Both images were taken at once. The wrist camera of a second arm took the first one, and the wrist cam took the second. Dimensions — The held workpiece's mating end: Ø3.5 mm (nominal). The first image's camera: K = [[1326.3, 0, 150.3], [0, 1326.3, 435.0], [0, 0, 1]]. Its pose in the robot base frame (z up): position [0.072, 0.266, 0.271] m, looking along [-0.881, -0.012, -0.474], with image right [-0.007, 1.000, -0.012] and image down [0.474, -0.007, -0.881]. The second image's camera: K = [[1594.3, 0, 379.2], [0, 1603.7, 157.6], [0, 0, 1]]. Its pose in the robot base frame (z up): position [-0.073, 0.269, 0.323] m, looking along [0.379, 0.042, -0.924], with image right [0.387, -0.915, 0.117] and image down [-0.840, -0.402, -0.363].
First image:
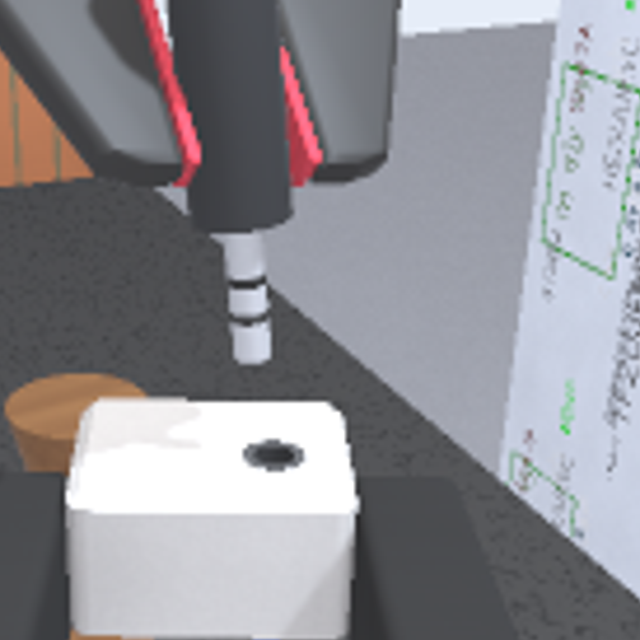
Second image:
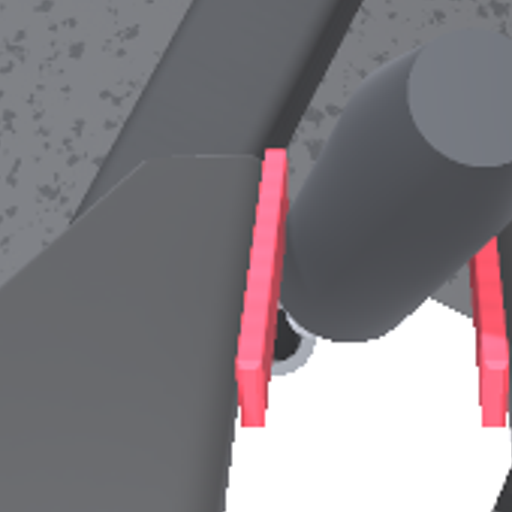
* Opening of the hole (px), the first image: (273,455)
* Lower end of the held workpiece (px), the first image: (253,360)
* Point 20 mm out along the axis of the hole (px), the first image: (281,262)
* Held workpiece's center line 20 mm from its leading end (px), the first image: (235,151)
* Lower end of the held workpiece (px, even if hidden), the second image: (311,313)
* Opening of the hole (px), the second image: (274,335)
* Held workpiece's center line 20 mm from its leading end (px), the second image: (366,241)
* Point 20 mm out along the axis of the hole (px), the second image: (292,251)
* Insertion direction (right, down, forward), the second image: [-0.12, 0.36, 0.92]
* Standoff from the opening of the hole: 10.1 mm
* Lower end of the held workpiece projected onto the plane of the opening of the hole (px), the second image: (300,351)
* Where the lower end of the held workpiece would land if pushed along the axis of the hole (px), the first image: (250,453)

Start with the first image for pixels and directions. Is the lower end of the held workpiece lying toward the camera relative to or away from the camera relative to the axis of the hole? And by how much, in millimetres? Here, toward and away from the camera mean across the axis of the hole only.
Away, 0.1 mm

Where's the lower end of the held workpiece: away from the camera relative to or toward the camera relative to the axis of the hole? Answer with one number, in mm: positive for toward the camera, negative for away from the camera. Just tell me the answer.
-0.1

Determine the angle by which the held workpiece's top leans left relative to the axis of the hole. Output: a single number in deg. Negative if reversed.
6

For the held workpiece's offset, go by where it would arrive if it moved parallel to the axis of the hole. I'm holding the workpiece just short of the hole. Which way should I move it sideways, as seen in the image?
Right.

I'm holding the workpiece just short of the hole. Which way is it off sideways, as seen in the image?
Left.

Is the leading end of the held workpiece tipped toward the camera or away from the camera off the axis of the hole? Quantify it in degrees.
Toward, 1 degree
